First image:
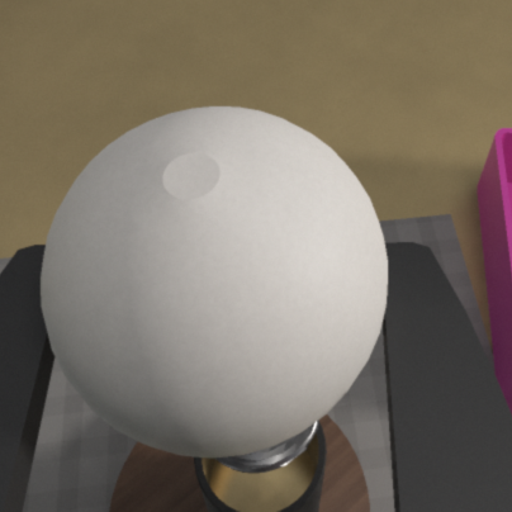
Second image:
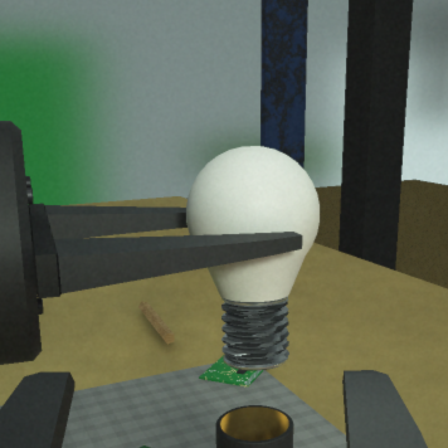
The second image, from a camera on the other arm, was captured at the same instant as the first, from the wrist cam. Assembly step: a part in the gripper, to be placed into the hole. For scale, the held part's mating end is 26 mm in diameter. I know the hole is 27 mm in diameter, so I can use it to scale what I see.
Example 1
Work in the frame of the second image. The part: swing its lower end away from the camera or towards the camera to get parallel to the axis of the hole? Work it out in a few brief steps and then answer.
If it were straight, the part would be seen about 66° from end-on
It's seen about 70° from end-on
Its top leans 70 - 66 = 4° away from the camera, so its lower end points towards the camera
Final answer: away

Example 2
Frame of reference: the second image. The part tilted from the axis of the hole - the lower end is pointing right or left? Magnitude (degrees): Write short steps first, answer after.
Lower end at (255, 359)
50 mm back along its center line: (253, 229)
If it were straight, that would be at (256, 231)
The difference has a component of 2.7 px left
At about 2.75 px/mm, that's 2.7 / 2.75 = 1.0 mm
Its top leans asin(1.0 / 50) = 1° that way, so its lower end points right
Final answer: right, 1 degree

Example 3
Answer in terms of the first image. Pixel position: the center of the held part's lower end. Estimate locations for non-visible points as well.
(257, 408)

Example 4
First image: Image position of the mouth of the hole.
(260, 450)

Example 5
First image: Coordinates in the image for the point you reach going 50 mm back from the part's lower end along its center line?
(224, 293)

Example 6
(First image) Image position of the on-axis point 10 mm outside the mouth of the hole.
(259, 436)

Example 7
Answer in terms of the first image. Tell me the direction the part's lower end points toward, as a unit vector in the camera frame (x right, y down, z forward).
[0.04, 0.64, 0.77]

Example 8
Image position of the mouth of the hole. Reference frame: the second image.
(254, 423)

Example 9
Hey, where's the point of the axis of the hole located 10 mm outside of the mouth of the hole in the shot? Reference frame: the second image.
(254, 399)

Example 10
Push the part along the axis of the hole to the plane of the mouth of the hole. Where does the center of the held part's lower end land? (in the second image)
(255, 423)

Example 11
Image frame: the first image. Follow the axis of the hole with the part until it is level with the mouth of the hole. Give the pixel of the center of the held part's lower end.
(261, 449)
